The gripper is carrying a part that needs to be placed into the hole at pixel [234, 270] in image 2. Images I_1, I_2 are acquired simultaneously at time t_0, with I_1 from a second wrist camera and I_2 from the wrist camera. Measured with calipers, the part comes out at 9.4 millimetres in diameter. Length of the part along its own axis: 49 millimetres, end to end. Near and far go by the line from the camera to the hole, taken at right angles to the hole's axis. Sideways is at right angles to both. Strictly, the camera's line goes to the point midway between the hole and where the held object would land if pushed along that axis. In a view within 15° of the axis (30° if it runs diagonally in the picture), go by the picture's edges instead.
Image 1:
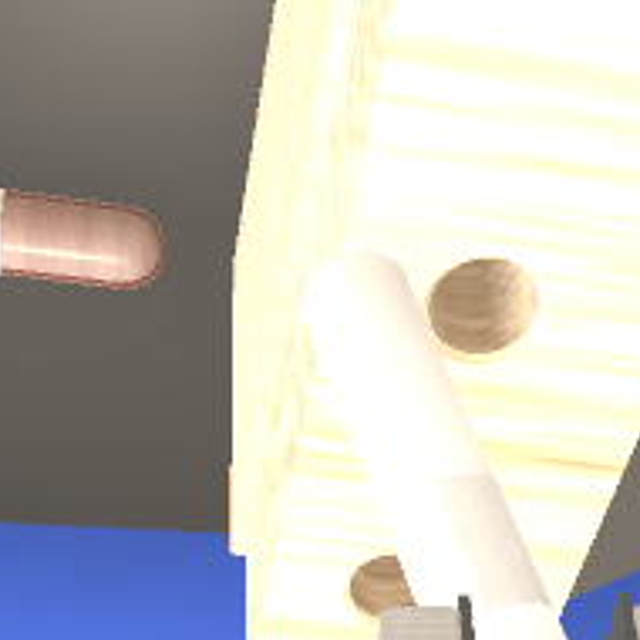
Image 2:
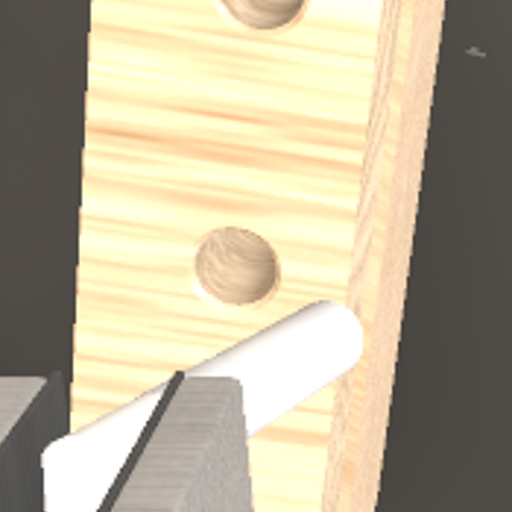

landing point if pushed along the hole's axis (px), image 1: x=348, y=251
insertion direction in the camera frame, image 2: [0.00, -0.33, 0.94]
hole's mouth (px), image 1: x=484, y=312
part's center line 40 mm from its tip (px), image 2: x=142, y=450

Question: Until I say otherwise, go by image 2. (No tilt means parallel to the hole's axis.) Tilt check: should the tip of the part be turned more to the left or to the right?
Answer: left
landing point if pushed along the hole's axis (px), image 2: x=339, y=315
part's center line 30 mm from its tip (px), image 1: x=467, y=566

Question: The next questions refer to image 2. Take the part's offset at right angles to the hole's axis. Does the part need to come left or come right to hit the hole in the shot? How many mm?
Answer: Left, 14.1 mm

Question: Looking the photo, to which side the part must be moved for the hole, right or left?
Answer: Left
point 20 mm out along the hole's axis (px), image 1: x=507, y=454
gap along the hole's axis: 5.5 mm
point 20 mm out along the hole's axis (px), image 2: x=190, y=348
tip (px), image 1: x=351, y=288

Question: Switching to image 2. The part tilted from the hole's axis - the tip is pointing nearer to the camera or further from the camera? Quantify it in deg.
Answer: further, 3°
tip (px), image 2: x=331, y=335

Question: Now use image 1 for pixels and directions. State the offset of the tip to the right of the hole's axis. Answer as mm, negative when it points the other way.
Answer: -11.5

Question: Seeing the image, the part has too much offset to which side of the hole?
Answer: The left
